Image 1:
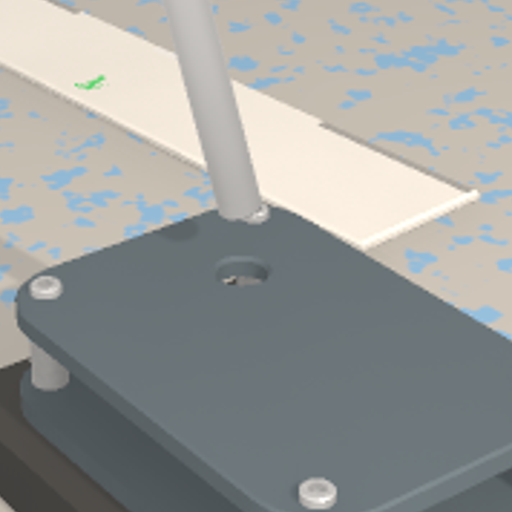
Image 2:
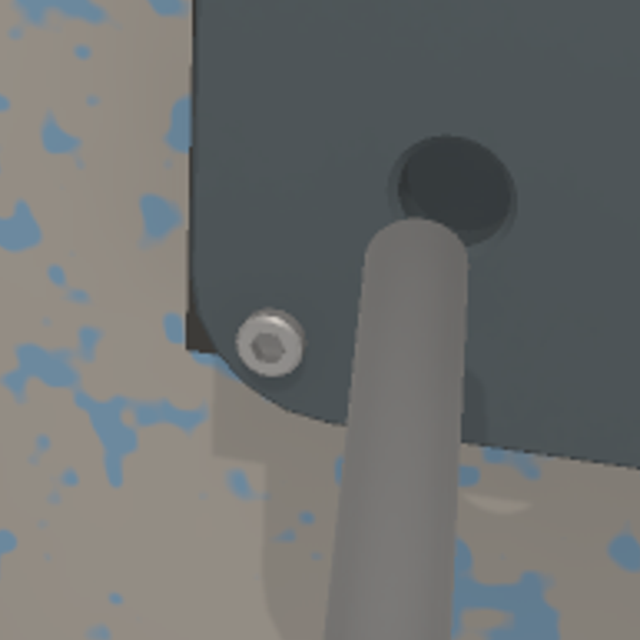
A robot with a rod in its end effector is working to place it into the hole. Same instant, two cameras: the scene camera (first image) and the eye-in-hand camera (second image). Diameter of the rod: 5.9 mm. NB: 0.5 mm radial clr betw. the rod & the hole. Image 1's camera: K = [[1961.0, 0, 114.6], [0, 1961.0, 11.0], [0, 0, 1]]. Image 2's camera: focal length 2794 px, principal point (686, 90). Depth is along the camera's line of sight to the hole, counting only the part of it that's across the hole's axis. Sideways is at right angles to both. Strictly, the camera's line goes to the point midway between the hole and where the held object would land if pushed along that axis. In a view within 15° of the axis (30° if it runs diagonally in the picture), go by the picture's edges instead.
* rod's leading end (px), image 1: (241, 209)
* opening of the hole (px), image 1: (241, 270)
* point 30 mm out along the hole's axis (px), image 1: (239, 62)
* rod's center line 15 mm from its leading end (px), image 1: (214, 109)
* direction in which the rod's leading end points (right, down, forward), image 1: [0.25, 0.89, 0.39]
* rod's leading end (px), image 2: (416, 260)
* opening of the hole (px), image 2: (452, 197)
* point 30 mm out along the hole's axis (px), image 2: (319, 435)
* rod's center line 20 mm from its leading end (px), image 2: (400, 466)
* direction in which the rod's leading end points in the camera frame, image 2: [-0.05, -0.46, 0.89]
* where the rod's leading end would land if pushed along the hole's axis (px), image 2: (452, 197)
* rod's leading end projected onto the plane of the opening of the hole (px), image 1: (241, 270)

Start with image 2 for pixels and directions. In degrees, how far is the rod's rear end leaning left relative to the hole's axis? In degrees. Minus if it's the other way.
-13

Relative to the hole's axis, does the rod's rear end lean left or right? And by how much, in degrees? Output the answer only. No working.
13 degrees right

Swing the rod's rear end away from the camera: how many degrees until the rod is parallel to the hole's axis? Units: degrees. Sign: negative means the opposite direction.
-1

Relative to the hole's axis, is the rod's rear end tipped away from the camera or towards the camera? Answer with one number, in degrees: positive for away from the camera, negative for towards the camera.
1
